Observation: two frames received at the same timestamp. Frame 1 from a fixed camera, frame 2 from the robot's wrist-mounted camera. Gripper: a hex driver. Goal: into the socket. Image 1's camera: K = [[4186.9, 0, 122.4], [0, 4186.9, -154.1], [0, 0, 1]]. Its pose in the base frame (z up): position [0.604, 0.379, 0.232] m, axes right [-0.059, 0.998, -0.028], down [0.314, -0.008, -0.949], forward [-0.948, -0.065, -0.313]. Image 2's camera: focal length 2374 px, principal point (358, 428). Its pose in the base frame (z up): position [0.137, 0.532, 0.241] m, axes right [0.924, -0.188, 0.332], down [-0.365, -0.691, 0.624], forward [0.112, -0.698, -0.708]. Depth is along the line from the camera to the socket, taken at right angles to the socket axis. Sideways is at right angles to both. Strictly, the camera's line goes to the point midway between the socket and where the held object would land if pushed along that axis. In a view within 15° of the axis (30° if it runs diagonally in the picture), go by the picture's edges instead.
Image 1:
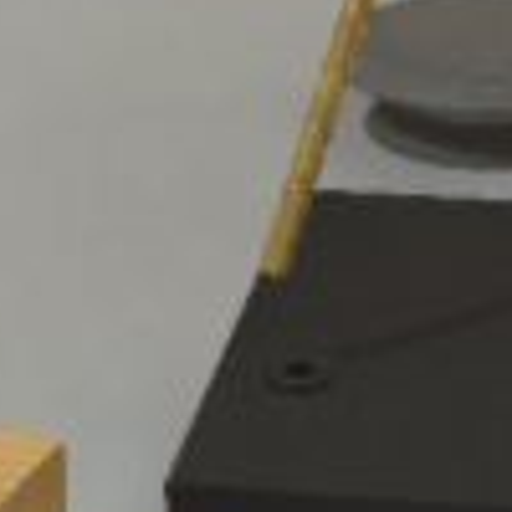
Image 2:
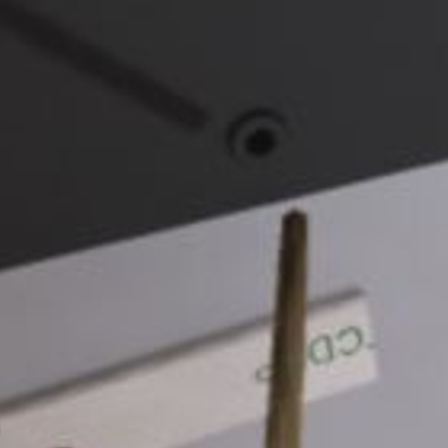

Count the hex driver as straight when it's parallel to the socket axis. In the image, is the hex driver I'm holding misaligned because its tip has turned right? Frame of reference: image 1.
No
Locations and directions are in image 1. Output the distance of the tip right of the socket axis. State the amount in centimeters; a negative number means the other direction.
-0.29
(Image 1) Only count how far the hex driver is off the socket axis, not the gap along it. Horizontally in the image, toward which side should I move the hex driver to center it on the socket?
The right.
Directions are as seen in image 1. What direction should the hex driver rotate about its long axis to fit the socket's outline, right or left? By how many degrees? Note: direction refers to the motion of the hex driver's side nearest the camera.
Hard to tell from this view: probably between 11 degrees left and 22 degrees right. I'd look again from closer, or from another side.
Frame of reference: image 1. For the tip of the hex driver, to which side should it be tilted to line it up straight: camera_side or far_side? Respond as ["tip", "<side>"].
["tip", "far_side"]
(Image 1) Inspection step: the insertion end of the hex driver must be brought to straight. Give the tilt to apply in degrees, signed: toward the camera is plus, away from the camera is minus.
-15°
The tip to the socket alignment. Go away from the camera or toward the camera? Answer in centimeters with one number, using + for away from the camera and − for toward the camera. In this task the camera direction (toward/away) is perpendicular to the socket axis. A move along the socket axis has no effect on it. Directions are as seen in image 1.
-0.05
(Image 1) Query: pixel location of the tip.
(271, 273)
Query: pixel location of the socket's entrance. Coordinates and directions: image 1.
(298, 370)
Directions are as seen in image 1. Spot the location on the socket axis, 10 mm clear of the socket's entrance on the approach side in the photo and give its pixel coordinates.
(297, 290)
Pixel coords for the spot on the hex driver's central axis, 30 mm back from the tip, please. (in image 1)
(353, 22)
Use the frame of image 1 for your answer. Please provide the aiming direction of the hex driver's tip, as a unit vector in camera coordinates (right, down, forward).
[-0.31, 0.95, 0.06]
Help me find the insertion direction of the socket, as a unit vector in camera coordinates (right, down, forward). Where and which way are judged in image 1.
[0.03, 0.95, 0.31]
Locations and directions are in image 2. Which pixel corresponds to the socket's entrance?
(260, 142)
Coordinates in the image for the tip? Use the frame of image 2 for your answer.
(295, 221)
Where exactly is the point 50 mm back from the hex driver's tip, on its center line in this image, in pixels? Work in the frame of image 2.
(284, 418)
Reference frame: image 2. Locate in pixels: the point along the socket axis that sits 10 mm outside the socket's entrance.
(288, 190)
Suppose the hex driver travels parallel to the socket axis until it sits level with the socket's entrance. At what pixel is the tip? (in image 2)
(263, 163)
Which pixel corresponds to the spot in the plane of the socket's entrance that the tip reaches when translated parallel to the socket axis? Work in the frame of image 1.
(273, 368)
